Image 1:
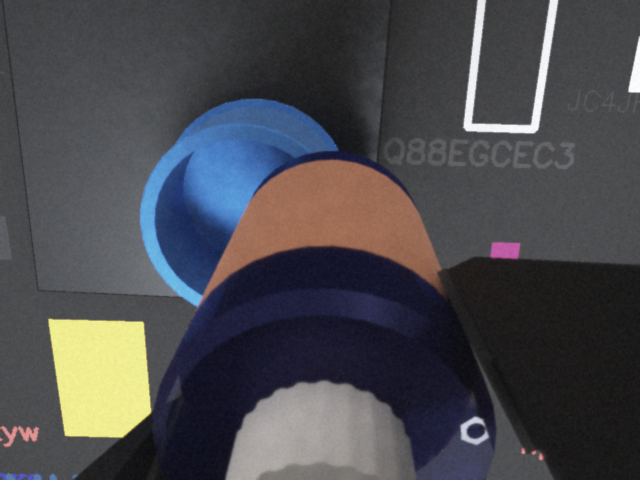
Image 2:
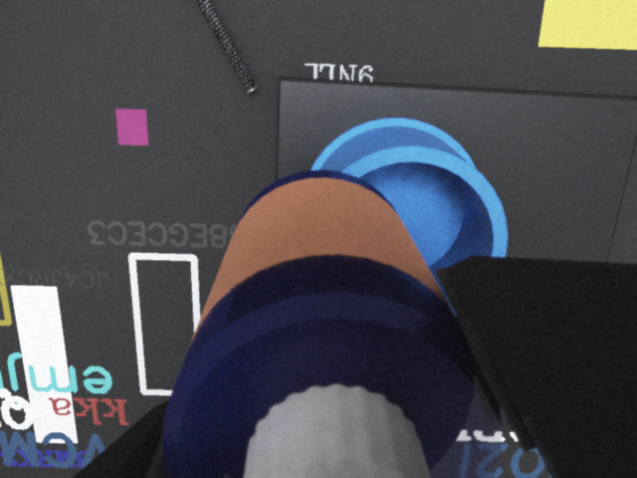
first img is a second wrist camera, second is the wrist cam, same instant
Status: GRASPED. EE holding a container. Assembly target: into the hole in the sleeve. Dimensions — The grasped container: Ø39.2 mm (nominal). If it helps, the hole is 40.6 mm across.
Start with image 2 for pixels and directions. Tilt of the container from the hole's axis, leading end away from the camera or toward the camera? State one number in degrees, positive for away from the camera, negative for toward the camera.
1
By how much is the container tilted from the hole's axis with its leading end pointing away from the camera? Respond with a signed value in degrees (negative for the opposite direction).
1
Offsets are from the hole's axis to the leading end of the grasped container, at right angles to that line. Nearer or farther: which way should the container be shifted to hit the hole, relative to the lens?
Farther
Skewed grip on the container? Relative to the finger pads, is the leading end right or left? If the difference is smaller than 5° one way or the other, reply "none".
none
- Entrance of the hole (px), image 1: (243, 227)
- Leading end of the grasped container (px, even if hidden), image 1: (331, 236)
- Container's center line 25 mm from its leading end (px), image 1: (329, 284)
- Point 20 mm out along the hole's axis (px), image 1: (229, 259)
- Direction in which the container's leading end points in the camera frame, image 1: [0.03, -0.36, 0.93]
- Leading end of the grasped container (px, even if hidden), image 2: (319, 253)
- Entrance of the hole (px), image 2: (406, 247)
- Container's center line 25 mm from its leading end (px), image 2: (323, 299)
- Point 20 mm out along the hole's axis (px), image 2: (420, 281)
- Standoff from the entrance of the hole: 5.1 mm
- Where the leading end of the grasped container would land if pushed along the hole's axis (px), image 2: (319, 245)
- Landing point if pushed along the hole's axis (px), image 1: (331, 228)
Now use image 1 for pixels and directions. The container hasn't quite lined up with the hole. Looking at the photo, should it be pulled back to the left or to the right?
It should be pulled back to the left.
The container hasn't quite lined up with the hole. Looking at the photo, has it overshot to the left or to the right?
It has overshot to the right.
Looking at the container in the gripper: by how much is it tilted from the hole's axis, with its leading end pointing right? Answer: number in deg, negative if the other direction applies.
1
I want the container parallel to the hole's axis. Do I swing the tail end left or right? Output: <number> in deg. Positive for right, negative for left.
1
